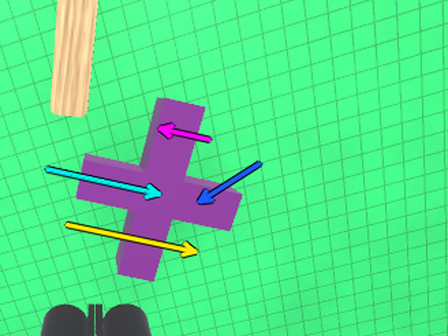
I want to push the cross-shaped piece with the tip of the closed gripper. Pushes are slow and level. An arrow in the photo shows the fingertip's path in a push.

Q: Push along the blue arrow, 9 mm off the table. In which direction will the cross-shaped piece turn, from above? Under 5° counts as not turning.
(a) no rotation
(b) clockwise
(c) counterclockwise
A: b
